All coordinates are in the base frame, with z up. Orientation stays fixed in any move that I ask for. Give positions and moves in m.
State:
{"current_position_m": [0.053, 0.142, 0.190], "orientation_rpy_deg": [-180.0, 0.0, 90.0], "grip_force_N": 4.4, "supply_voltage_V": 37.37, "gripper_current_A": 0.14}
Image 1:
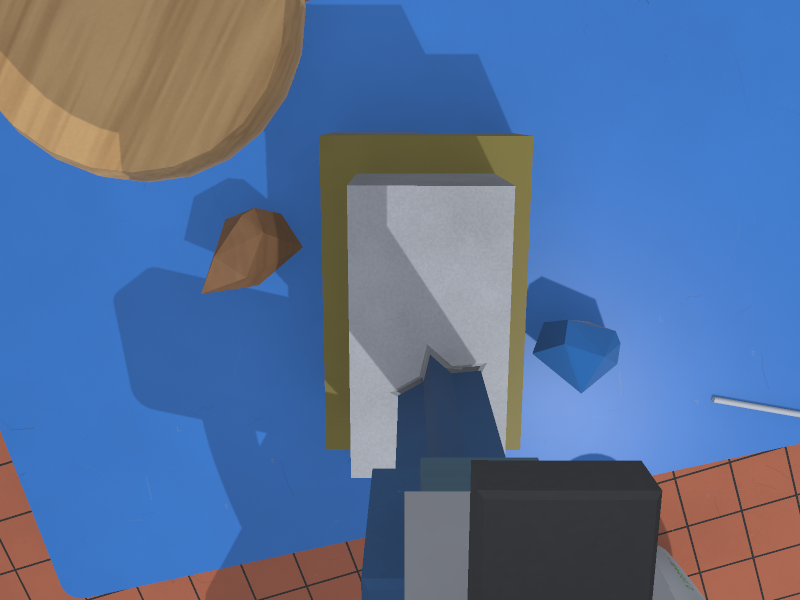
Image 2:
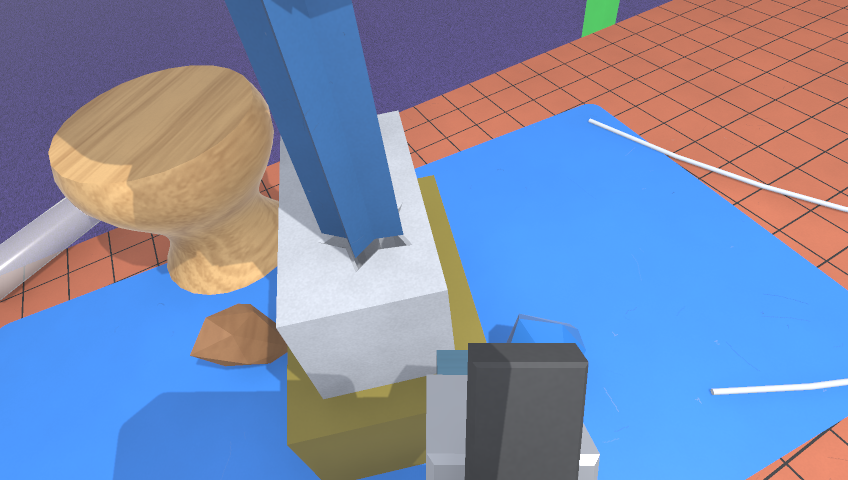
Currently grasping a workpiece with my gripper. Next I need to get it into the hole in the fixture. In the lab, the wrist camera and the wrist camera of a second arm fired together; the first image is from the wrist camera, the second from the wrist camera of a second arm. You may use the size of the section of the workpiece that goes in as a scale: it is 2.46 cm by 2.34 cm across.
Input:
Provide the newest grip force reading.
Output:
4.4 N

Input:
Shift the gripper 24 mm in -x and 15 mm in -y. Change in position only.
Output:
[-0.024, -0.015, 0.000]
